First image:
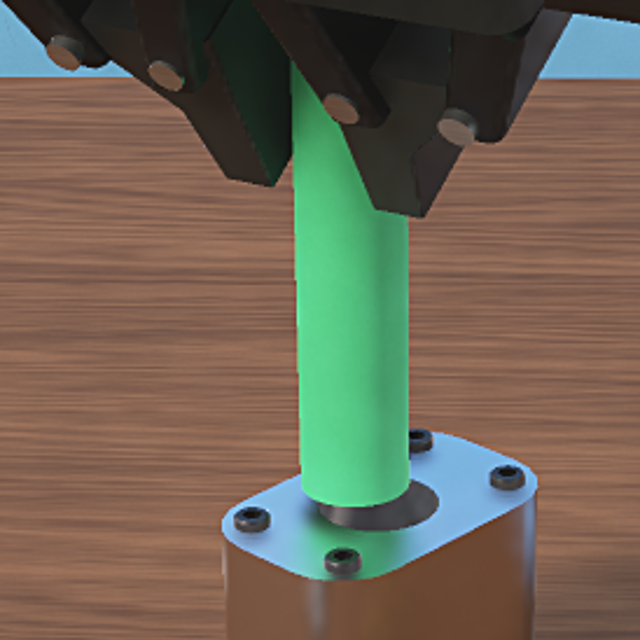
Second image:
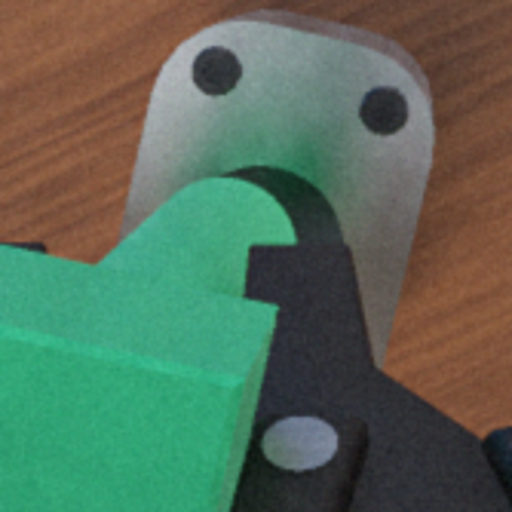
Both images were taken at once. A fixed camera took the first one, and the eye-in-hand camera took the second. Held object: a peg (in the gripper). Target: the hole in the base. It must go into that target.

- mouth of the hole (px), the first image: (378, 502)
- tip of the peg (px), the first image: (355, 482)
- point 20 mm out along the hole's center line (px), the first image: (377, 363)
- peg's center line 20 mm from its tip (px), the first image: (353, 341)
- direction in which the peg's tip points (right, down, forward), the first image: [0.04, 0.86, 0.50]
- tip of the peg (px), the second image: (221, 252)
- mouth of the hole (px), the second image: (260, 248)
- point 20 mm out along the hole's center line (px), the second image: (242, 282)
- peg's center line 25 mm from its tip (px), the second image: (190, 295)
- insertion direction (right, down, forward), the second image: [-0.01, -0.04, 1.00]
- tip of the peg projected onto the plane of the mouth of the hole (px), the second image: (224, 248)
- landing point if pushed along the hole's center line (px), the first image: (355, 497)
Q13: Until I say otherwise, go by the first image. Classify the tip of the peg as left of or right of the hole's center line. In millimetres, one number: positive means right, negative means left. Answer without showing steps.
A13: -3
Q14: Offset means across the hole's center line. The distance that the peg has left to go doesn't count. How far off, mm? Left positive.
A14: 3 mm
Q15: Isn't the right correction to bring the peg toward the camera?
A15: Yes
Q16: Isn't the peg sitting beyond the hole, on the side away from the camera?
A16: Yes
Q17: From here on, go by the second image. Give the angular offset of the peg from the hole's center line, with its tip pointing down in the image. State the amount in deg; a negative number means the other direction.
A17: 0
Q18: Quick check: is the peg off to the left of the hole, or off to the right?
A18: It's off to the left.
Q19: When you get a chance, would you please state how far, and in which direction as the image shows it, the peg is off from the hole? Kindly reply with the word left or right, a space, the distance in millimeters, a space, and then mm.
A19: left 3 mm
